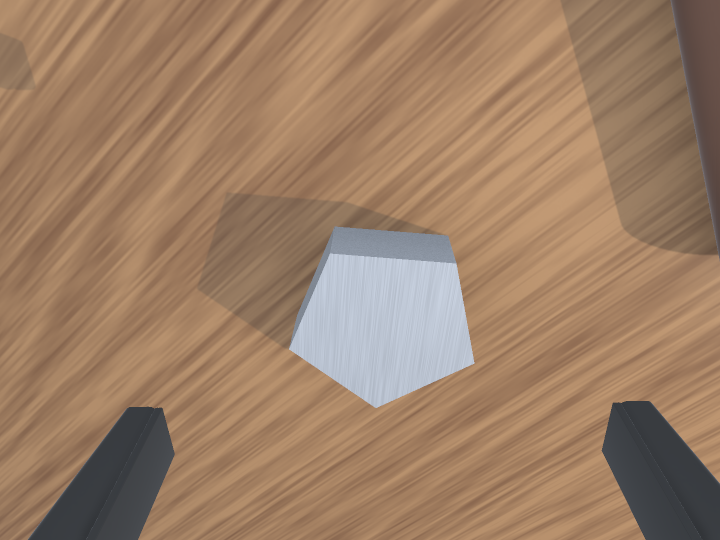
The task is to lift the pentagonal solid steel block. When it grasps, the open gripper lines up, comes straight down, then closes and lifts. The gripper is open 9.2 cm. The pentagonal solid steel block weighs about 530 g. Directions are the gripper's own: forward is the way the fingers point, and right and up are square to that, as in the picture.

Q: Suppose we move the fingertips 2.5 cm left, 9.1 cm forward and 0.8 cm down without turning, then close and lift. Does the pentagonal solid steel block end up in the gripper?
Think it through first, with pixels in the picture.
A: Open fingertips: (189, 270) and (437, 265)
Their height above the table: 0.5 cm
Way in: a finger hits the pentagonal solid steel block at (443, 304).
Answer: No
